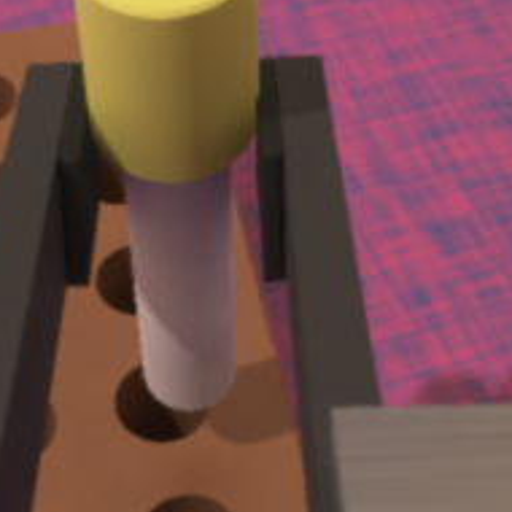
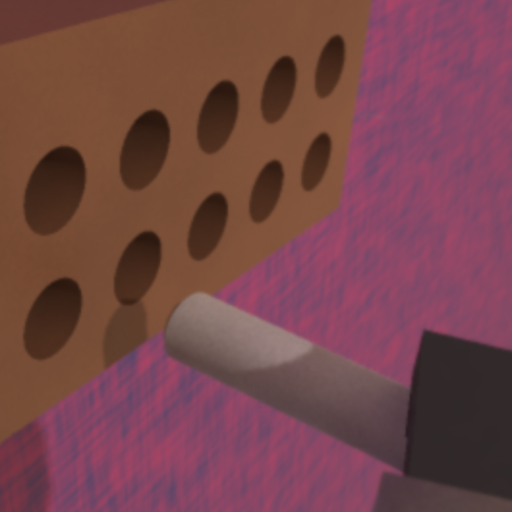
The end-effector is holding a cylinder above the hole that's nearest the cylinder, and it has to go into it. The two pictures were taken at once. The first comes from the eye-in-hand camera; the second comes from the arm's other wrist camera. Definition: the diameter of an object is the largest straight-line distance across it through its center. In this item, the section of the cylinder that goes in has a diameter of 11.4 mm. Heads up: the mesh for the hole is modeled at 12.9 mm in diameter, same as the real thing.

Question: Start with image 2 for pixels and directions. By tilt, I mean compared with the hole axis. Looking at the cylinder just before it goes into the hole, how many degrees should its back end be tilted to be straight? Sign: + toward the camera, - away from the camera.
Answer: -6°
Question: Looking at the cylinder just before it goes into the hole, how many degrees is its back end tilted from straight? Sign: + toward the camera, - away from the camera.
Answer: +6°
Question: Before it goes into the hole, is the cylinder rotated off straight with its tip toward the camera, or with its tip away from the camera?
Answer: It's rotated with its tip away from the camera.
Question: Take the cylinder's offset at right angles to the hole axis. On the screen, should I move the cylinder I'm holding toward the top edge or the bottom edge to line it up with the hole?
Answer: top
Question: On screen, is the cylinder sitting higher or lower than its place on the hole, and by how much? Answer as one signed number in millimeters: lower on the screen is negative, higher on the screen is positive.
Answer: -5.5 mm
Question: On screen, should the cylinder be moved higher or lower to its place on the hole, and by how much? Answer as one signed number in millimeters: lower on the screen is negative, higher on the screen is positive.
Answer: +5.5 mm
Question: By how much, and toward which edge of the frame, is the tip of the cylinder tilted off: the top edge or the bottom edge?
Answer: 3° toward the top edge
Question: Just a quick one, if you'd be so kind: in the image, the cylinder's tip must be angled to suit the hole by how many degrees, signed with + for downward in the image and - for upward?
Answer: +3°
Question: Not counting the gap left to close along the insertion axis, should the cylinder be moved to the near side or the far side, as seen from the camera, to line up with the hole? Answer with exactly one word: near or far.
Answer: far
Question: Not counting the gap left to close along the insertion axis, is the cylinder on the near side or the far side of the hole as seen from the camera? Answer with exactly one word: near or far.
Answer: near
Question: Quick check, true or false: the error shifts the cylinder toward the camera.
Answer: True
